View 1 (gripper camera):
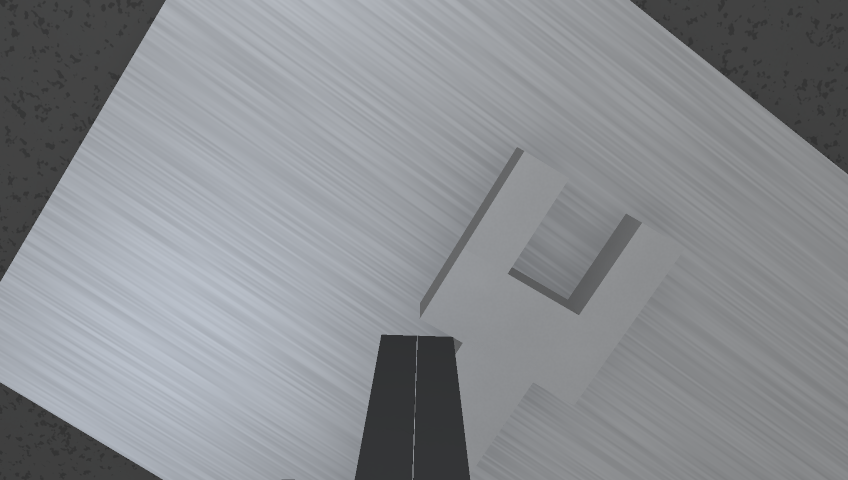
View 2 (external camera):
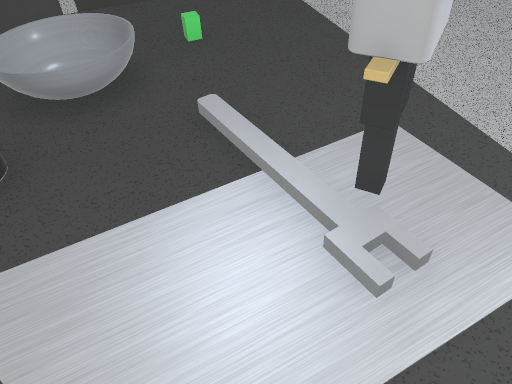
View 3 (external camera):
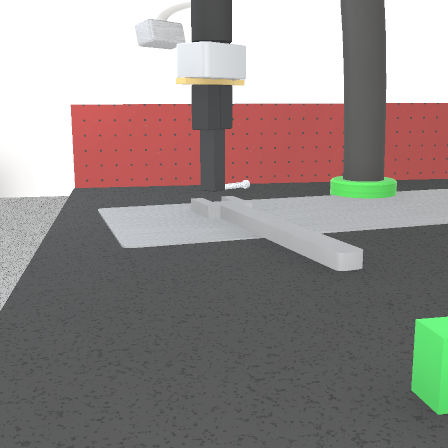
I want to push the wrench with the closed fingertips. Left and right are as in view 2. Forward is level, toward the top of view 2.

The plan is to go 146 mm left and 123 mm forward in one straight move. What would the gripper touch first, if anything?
Nothing
